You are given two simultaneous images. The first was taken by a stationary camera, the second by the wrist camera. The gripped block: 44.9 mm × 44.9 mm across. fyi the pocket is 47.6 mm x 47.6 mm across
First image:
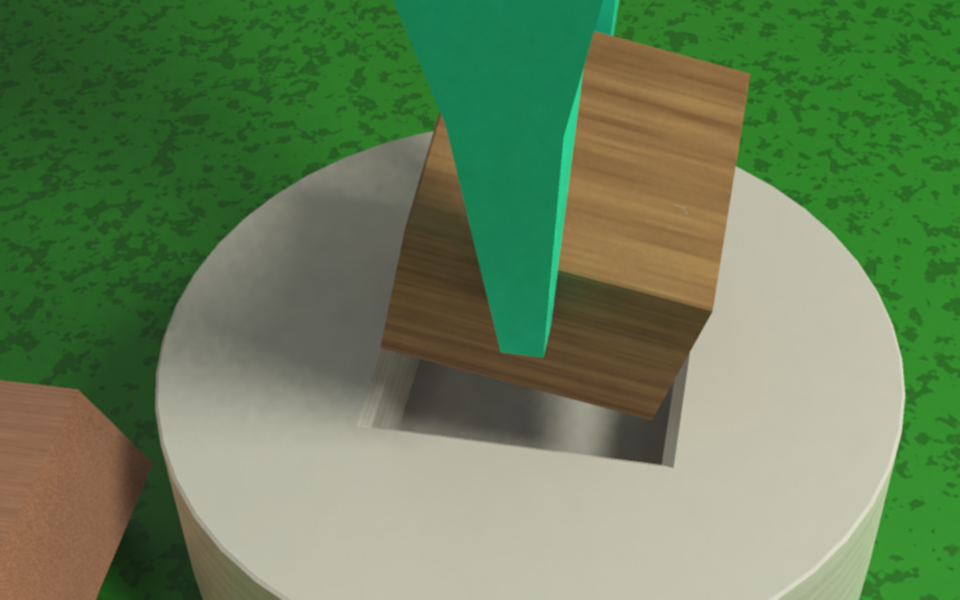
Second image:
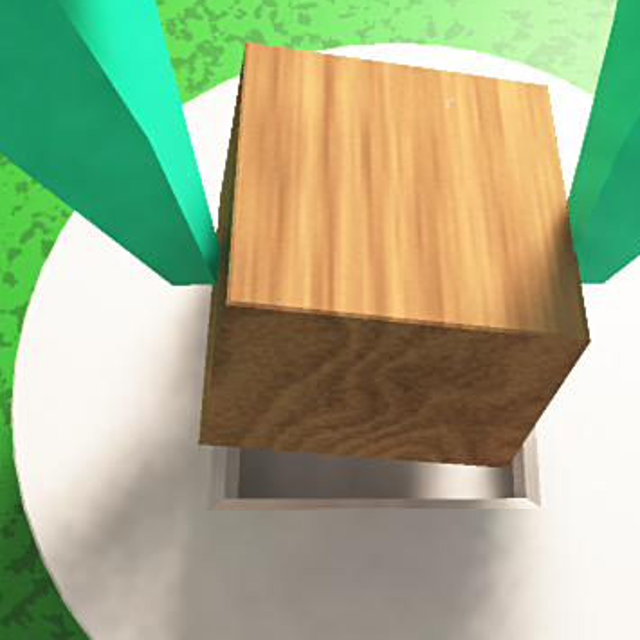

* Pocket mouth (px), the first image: [539, 333]
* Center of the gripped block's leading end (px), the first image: [542, 271]
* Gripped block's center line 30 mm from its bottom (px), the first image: [579, 167]
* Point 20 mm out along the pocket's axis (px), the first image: [539, 246]
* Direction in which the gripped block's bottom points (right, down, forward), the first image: [-0.16, 0.50, 0.85]
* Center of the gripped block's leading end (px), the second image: [354, 326]
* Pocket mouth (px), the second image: [374, 350]
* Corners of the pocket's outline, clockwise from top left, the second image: [238, 221], [511, 220], [527, 495], [222, 496]
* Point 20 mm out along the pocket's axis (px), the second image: [373, 307]
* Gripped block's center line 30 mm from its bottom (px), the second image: [397, 206]
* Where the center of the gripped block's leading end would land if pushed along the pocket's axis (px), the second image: [356, 351]
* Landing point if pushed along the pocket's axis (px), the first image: [542, 321]

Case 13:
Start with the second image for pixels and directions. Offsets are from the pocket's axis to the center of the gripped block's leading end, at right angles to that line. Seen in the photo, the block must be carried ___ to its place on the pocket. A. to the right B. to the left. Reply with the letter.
A

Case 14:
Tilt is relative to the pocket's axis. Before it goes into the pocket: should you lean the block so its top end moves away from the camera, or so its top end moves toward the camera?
toward

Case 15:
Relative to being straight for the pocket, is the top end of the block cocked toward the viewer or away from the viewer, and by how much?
Away from the viewer, 13°

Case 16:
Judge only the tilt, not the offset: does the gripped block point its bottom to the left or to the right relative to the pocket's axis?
Left

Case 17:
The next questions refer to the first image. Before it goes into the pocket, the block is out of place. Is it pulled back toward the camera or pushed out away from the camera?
Pushed out

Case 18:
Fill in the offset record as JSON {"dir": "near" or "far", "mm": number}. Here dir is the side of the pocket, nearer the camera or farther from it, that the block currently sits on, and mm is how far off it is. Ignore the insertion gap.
{"dir": "far", "mm": 3.0}

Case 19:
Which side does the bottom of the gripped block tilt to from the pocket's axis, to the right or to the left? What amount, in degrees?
Left, 11 degrees

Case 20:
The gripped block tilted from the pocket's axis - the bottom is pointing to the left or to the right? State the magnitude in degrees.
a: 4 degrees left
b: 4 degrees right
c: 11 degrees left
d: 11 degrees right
c
